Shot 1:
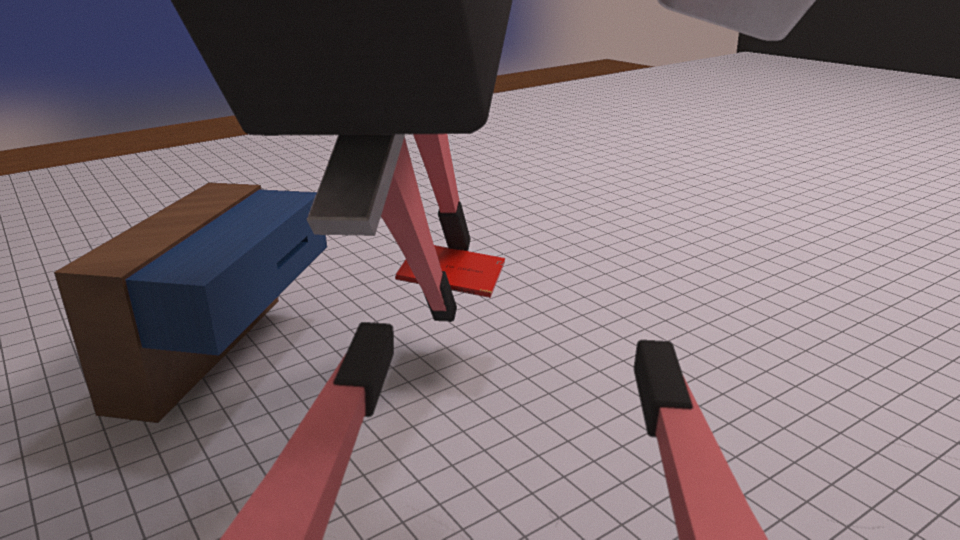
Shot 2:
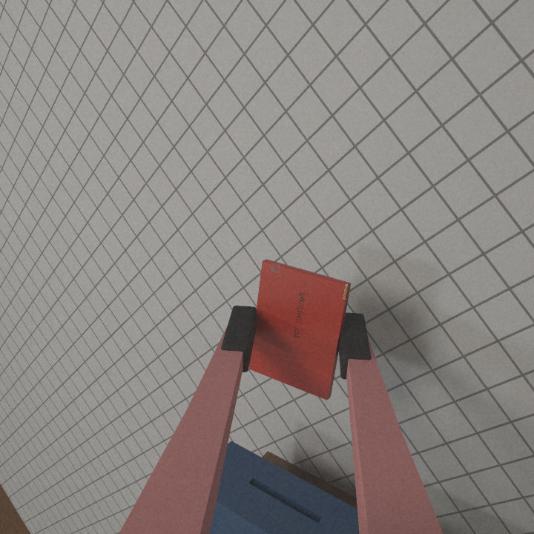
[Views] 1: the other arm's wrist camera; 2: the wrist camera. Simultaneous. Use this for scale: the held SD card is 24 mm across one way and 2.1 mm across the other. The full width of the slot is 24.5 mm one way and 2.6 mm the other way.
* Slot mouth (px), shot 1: [293, 252]
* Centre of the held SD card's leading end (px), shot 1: [406, 259]
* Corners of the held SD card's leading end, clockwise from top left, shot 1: [416, 241], [416, 246], [394, 279], [395, 274]
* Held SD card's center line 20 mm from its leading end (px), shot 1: [463, 270]
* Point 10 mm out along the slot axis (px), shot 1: [320, 253]
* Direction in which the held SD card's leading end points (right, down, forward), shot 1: [-0.97, -0.18, 0.15]
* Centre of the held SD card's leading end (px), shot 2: [288, 383]
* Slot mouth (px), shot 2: [284, 499]
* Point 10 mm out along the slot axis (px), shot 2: [286, 474]
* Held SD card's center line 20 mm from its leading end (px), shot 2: [298, 315]
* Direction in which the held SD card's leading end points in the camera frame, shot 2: [-0.12, 0.95, 0.30]
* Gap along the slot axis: 40.1 mm
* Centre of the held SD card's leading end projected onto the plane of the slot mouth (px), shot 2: [280, 493]
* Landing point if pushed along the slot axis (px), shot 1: [296, 252]
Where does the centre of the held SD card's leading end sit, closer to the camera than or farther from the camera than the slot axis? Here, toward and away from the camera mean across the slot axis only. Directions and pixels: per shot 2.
Farther
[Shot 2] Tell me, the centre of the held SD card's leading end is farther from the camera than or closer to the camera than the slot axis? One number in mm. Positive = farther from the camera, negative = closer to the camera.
2.2
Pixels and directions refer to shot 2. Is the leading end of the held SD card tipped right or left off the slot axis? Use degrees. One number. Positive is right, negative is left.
-4
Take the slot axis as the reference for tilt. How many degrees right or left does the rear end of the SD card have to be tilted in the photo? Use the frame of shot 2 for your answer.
4° left.
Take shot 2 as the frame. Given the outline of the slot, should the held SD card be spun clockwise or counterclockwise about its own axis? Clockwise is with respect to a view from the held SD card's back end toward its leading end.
Clockwise
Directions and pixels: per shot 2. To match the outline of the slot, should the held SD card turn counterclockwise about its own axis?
No
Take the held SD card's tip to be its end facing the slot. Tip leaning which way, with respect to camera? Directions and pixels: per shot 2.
Toward the camera.
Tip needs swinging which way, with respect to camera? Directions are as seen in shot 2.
Away from the camera.
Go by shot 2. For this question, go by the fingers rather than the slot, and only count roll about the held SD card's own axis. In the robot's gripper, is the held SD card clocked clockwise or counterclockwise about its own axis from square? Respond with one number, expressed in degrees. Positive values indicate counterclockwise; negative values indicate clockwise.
-25
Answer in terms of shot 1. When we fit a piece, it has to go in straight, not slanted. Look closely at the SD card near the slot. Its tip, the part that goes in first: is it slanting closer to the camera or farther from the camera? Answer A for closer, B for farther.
A
